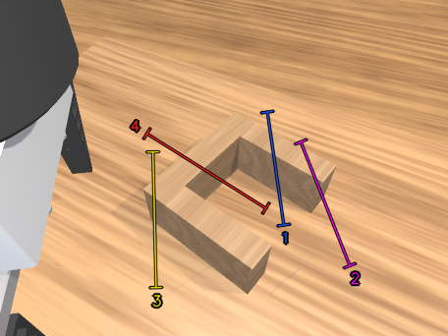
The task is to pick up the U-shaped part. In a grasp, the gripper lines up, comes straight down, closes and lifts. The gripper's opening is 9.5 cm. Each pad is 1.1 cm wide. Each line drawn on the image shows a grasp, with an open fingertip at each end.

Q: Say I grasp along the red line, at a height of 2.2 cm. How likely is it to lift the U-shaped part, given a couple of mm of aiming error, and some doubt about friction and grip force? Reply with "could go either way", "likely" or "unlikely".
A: likely
